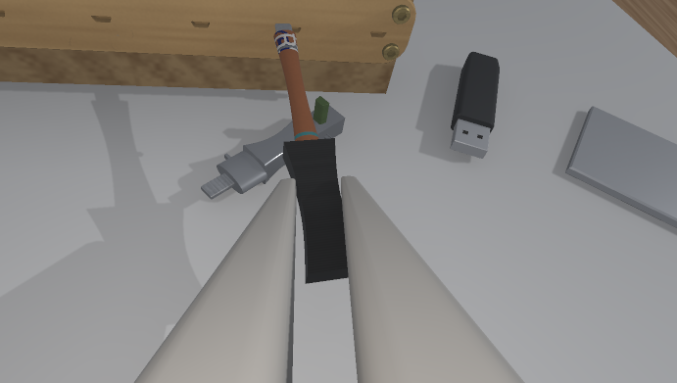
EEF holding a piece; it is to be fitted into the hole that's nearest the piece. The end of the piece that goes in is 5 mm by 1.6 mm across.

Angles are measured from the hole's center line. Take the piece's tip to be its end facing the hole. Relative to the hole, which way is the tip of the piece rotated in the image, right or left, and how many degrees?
Left, 5 degrees
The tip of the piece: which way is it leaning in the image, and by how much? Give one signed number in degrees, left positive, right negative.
5°
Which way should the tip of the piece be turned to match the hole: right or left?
Right
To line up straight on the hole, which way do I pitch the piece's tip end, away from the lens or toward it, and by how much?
Away from the lens, 8°
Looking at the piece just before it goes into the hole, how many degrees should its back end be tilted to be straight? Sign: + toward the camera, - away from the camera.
+8°
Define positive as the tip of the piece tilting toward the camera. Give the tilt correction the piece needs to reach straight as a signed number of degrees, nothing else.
-8
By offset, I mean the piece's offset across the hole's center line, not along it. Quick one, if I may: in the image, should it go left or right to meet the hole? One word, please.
right
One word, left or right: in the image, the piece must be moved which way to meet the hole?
right
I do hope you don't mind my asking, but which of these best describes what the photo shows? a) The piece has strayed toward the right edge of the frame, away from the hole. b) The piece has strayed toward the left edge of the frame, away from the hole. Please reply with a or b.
b
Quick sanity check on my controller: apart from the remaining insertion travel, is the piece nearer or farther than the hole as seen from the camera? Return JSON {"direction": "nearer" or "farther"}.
{"direction": "nearer"}
